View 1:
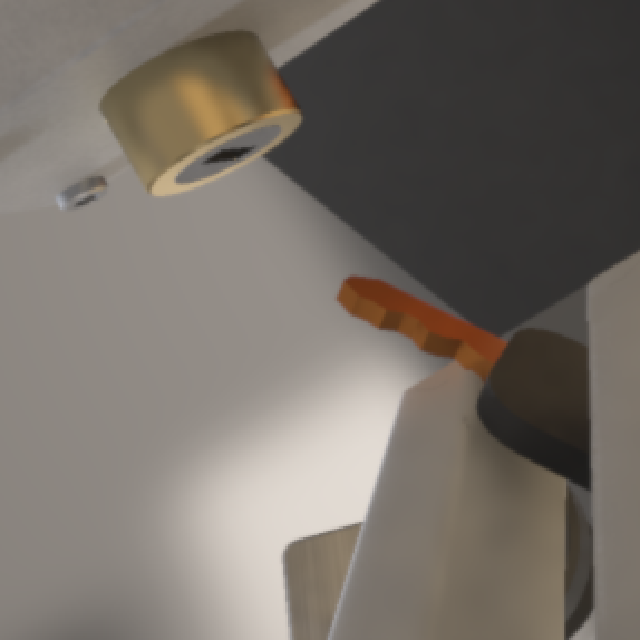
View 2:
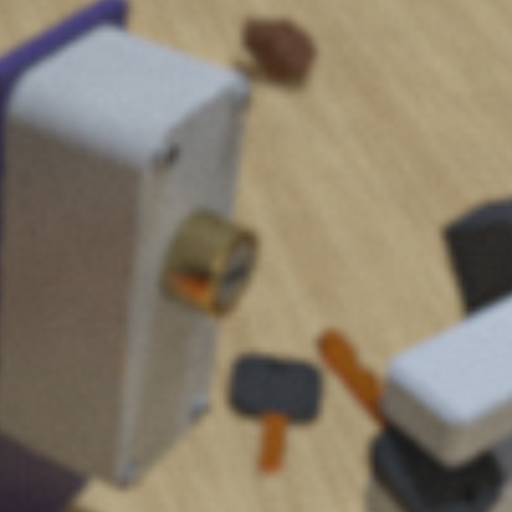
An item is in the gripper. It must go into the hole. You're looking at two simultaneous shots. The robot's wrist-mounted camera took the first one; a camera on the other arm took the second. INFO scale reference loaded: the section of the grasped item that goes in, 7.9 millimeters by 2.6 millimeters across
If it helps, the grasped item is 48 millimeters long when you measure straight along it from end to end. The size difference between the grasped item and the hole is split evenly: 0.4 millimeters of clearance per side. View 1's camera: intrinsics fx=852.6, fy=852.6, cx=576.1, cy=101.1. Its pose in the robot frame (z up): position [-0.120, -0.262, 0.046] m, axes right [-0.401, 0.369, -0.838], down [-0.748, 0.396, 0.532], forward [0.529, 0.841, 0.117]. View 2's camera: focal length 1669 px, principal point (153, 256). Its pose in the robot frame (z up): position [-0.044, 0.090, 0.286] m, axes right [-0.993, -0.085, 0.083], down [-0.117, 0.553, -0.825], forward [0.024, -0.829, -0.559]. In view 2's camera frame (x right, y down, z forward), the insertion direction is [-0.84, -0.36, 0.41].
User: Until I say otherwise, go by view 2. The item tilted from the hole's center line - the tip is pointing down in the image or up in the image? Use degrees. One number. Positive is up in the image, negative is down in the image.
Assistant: 26.6
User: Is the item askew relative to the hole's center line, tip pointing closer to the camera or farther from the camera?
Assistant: closer
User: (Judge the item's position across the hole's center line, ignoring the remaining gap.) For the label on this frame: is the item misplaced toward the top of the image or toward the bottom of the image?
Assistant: Bottom
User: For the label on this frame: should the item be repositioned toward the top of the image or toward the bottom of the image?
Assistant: Top
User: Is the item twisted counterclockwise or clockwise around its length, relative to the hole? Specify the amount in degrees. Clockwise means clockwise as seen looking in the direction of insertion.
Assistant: Hard to tell from this view: somewhere between 2.0 deg clockwise and 28.0 deg counterclockwise. A closer look or another angle would help.
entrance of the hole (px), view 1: (229, 154)
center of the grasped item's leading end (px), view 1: (343, 286)
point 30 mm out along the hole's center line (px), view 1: (352, 365)
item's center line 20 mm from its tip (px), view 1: (487, 359)
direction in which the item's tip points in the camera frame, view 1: [-0.90, -0.42, 0.11]
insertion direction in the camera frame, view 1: [-0.53, -0.85, 0.08]
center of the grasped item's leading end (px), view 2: (321, 332)
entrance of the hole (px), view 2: (235, 274)
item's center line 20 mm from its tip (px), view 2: (388, 410)
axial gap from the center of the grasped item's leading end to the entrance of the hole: 21.3 mm
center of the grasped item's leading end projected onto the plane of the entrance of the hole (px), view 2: (228, 292)
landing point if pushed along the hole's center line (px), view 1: (258, 140)
